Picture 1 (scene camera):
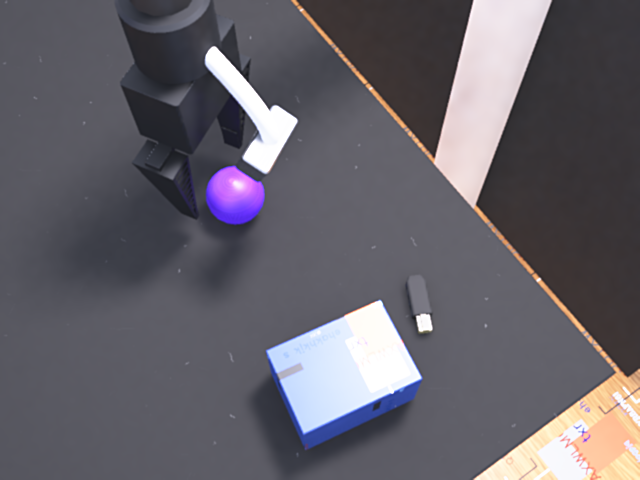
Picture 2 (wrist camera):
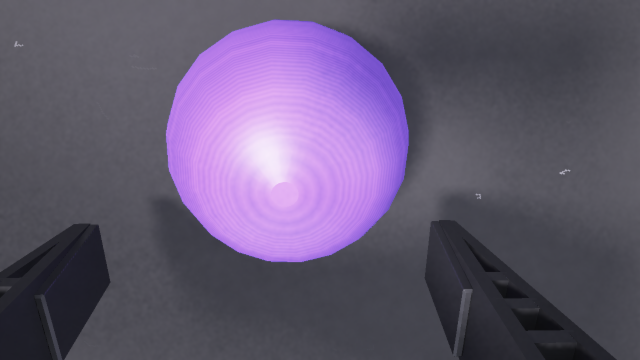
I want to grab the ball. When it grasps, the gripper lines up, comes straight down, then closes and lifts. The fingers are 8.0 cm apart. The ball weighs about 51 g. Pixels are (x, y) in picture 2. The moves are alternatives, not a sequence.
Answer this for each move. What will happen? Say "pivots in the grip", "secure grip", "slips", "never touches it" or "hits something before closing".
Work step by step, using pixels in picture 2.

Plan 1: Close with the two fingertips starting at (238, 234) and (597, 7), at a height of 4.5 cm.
Way in: a finger hits the ball at (224, 232).
Answer: hits something before closing

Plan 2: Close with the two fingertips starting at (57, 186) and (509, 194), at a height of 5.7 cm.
Way in: clear.
Between the pads: nothing. They close 0.2 cm short of it.
Answer: never touches it

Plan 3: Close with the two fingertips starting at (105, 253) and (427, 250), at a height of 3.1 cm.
Way in: clear.
The fingers overlap it by 1.6 cm from their tips.
They meet a corner or a slope.
That's too steep for friction to hold.
Answer: slips
